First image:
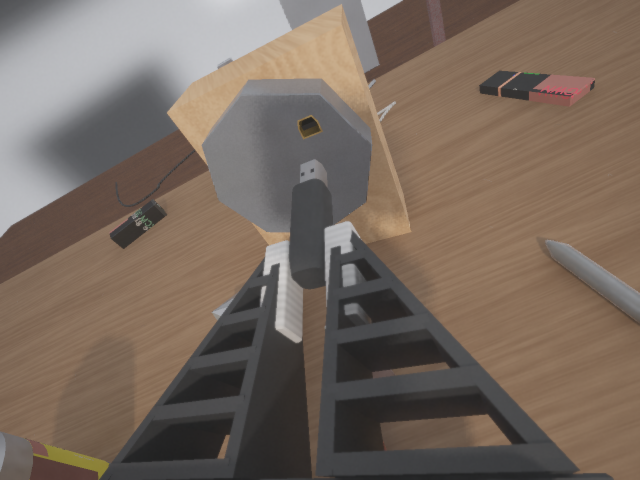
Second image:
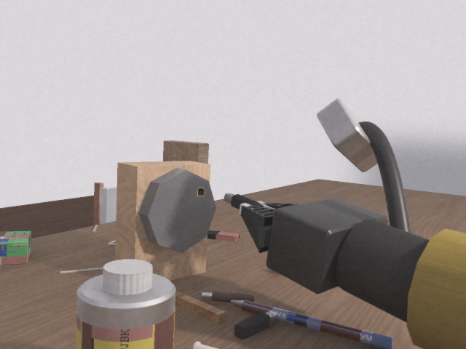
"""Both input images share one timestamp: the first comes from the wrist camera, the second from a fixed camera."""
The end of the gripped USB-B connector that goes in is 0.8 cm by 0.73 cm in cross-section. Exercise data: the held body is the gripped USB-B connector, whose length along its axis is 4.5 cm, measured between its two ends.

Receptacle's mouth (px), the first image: (308, 126)
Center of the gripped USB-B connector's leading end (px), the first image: (312, 168)
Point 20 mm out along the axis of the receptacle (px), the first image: (305, 150)
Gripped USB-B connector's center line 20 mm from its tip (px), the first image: (312, 210)
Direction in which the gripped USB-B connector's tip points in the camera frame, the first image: [0.00, -0.79, 0.61]
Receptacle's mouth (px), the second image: (200, 191)
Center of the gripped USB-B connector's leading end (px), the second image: (227, 196)
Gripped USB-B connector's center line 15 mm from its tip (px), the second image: (237, 201)
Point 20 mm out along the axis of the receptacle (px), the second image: (213, 194)
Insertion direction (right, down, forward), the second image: [-0.67, -0.12, 0.73]
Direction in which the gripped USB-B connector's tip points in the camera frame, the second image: [-0.67, -0.25, 0.70]
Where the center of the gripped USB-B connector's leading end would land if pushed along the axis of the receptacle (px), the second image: (204, 191)
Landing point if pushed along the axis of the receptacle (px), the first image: (317, 122)
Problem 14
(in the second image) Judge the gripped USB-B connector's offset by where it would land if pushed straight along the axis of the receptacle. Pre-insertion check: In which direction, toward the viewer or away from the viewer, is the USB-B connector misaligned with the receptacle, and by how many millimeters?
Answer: Away from the viewer, 4 mm
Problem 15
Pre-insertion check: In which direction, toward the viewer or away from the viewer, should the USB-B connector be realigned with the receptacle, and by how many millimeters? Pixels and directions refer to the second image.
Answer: Toward the viewer, 4 mm
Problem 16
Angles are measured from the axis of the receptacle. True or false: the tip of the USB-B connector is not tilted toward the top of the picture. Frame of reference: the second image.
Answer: False
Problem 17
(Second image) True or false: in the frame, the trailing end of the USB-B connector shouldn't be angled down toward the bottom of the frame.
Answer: True
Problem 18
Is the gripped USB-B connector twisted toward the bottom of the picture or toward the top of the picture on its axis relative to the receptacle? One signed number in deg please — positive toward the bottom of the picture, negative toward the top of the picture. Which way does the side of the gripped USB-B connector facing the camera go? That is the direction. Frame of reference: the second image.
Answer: 2
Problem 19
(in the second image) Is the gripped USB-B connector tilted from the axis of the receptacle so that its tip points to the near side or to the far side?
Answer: Near side
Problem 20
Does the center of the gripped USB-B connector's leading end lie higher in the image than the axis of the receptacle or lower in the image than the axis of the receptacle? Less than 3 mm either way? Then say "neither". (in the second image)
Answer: neither
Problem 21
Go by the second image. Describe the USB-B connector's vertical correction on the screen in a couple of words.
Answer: Move it down
